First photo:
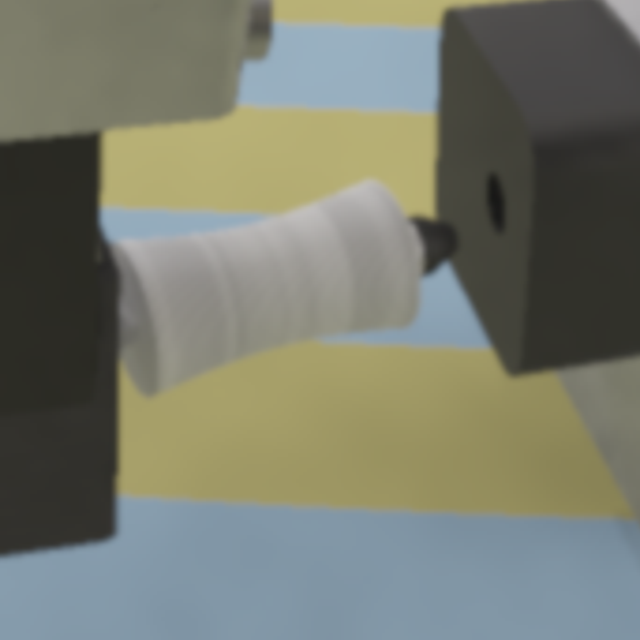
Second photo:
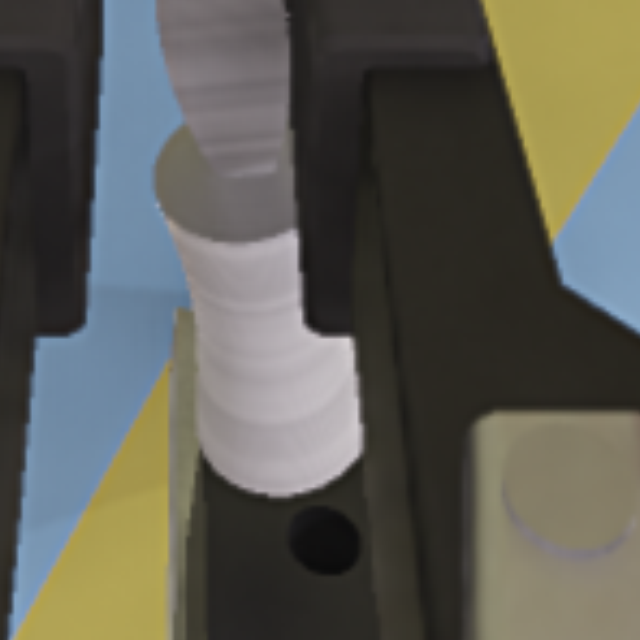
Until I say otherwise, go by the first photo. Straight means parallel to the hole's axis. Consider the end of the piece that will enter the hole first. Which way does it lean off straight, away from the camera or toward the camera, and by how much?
Away from the camera, 12°

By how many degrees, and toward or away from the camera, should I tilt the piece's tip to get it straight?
12 degrees, toward the camera.

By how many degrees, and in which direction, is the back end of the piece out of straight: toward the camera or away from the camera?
12°, toward the camera

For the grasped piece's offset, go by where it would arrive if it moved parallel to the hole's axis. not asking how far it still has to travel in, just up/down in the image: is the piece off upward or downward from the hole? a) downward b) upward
a

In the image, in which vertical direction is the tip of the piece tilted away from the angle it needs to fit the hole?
Up

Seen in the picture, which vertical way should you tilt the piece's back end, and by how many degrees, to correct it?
Up, 6°

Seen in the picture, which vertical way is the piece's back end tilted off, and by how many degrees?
Down, 6°

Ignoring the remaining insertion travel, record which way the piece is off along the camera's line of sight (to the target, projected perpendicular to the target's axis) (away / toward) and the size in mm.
Toward, 1.5 mm

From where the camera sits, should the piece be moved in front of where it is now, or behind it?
behind
